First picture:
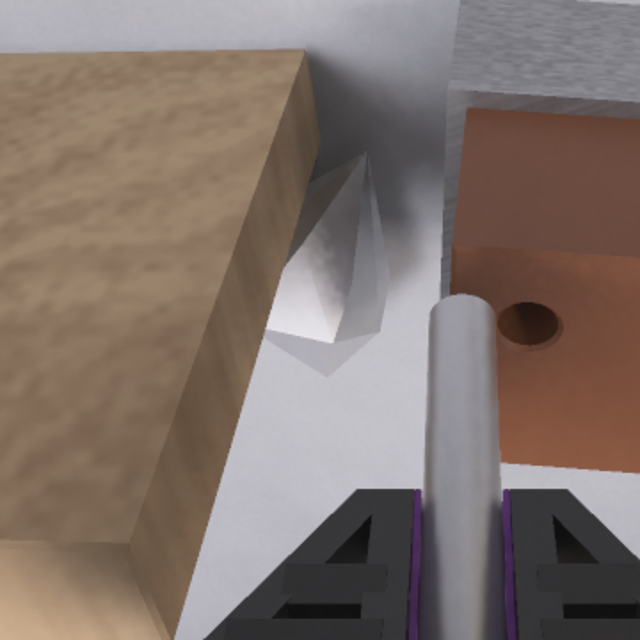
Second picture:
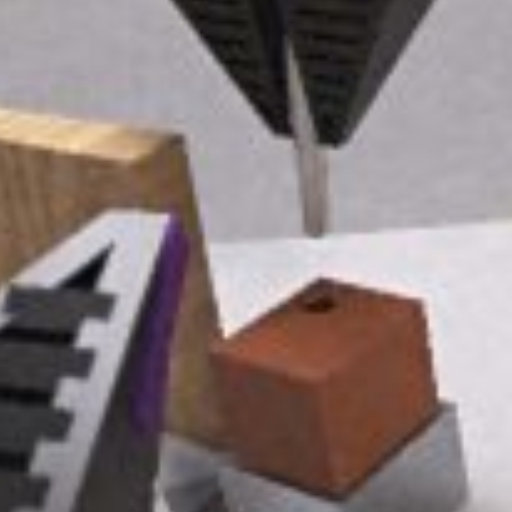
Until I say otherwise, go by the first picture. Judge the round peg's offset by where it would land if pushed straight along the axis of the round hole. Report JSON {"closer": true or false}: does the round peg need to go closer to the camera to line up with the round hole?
{"closer": false}
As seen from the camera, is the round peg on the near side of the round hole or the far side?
near
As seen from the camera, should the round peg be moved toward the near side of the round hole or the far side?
far
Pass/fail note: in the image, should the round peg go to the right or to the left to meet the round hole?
To the right
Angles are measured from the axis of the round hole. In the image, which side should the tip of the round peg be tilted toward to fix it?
Right
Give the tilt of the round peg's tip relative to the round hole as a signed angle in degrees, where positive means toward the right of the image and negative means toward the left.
-4°
